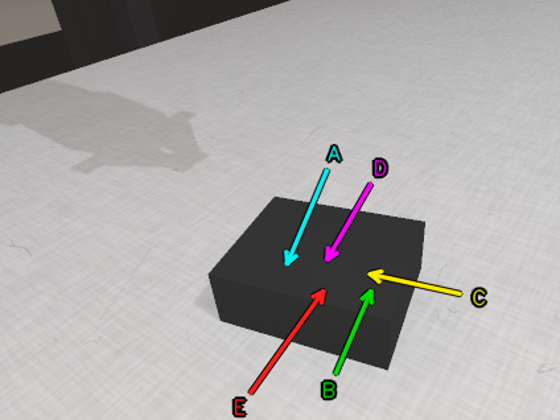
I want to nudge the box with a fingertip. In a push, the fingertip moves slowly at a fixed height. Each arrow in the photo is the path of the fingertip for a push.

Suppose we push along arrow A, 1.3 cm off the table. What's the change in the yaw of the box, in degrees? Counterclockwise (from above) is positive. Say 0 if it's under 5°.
36
